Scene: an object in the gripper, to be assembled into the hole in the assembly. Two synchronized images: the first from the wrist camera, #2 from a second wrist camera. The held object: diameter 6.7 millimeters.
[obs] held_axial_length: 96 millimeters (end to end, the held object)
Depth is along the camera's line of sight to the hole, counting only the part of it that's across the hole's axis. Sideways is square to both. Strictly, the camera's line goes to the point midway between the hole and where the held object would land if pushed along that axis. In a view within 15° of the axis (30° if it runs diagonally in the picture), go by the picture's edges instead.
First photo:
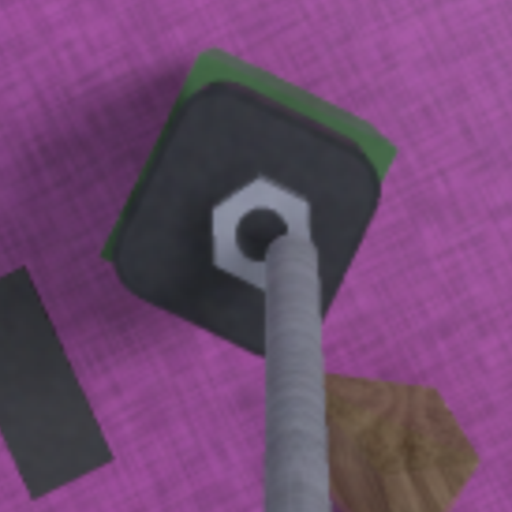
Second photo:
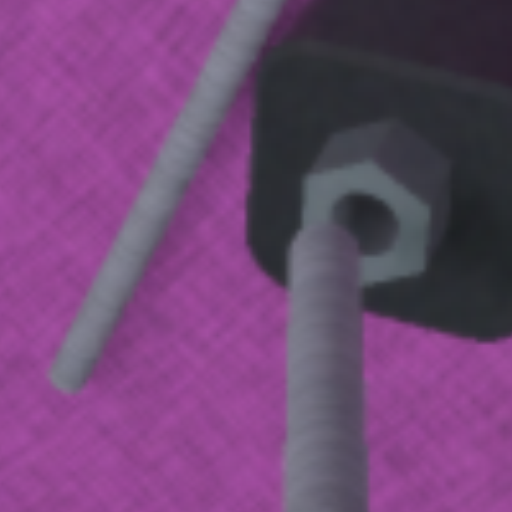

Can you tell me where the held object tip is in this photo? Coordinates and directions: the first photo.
(291, 257)
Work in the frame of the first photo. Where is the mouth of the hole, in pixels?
(261, 234)
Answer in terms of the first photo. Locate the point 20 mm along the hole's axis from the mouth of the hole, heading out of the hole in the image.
(260, 253)
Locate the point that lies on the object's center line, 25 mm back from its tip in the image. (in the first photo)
(293, 360)
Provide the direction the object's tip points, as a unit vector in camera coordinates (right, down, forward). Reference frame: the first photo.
[-0.03, -0.26, 0.96]
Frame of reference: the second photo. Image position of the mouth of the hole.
(364, 224)
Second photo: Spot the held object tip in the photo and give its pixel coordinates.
(324, 255)
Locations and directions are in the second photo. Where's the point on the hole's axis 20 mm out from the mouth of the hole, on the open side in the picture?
(297, 341)
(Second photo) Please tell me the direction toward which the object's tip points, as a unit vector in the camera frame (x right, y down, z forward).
[-0.02, -0.24, 0.97]
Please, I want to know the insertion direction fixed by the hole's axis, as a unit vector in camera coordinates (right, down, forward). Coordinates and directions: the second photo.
[0.31, -0.35, 0.88]
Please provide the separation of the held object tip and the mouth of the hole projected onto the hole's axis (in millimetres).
12.0
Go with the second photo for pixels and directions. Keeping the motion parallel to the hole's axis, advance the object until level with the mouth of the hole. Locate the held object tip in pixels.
(364, 188)
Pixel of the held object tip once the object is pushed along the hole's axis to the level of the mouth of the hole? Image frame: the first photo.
(290, 245)
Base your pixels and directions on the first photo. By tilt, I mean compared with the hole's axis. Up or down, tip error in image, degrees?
Up 21°
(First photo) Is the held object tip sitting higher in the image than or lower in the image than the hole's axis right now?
lower
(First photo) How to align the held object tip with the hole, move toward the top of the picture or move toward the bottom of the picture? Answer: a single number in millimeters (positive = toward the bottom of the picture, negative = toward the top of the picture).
-1.5
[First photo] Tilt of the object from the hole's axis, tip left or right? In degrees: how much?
0 deg
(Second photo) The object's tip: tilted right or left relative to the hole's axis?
left
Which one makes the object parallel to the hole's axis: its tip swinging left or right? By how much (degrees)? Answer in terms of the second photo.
14 deg right
